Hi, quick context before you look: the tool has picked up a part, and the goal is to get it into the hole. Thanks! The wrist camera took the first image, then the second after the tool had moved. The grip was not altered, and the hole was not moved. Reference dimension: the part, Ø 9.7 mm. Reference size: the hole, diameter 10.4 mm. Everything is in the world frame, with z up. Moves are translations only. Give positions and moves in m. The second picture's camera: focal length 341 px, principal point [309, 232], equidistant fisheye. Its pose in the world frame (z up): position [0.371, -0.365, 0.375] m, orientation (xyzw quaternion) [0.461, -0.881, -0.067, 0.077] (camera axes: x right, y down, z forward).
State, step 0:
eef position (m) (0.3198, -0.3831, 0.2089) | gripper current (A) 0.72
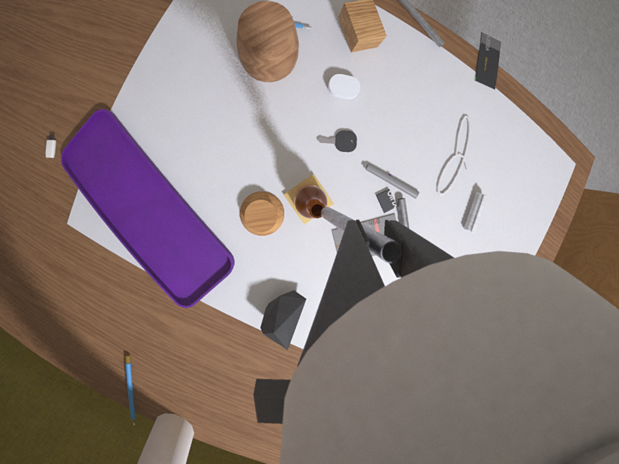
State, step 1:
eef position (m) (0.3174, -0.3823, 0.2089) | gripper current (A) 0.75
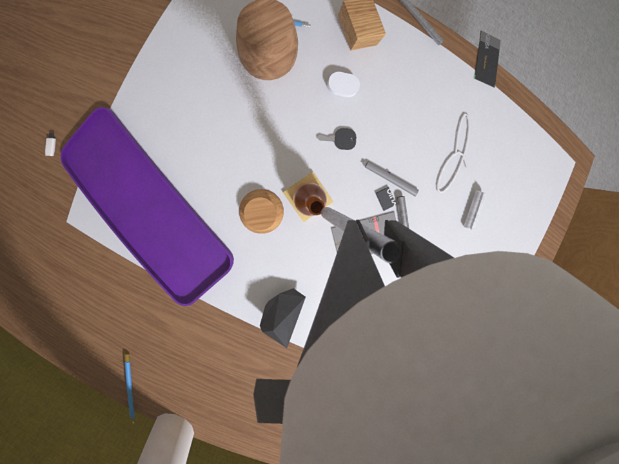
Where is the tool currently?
(0.3174, -0.3823, 0.2089)
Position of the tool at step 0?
(0.3198, -0.3831, 0.2089)
